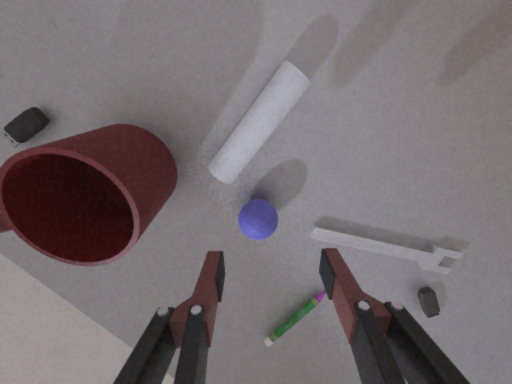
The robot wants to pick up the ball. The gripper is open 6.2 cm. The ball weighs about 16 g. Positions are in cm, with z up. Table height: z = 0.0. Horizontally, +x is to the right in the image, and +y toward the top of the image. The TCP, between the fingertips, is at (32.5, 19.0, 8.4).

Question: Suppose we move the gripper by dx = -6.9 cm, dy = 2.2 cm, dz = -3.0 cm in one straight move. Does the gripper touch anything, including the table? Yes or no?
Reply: Yes

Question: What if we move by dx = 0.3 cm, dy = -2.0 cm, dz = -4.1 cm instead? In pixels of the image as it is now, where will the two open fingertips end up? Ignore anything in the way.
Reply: (234, 247) and (307, 245)

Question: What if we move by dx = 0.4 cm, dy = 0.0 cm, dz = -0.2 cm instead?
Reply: (230, 260) and (324, 258)
